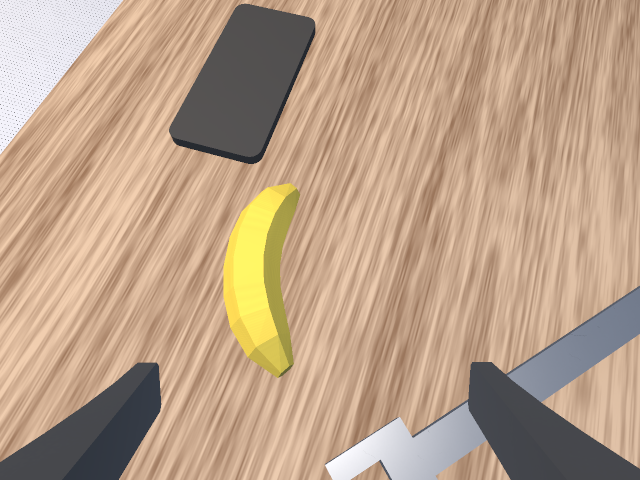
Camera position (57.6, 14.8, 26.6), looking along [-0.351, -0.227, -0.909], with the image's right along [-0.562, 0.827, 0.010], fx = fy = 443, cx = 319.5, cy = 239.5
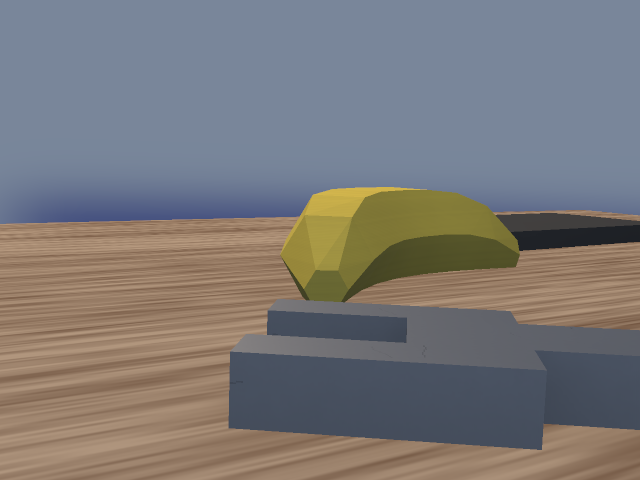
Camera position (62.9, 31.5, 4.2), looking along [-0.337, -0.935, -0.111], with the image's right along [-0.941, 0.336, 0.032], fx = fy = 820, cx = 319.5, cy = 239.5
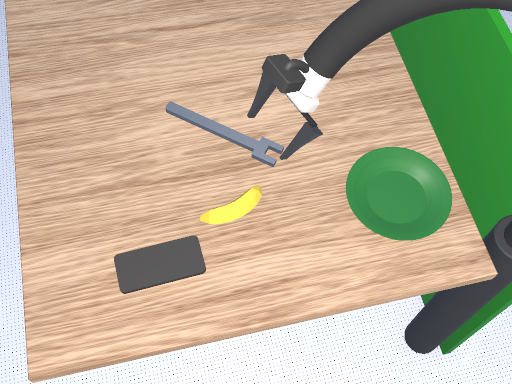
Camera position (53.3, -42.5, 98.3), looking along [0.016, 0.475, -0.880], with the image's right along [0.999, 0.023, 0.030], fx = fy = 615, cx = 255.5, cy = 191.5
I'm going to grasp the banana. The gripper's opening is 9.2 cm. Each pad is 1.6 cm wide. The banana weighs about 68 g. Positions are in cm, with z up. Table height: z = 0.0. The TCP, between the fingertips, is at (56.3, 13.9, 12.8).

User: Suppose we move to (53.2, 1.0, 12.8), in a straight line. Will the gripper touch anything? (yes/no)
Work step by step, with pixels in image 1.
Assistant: Path of the gripper's tip: (315, 384) to (86, 120)
Height above the table: 12.8 cm to 12.8 cm
Nothing is in the way.
Answer: no

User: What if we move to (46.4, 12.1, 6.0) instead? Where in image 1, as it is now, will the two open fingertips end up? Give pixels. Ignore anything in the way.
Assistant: (305, 216) and (480, 216)
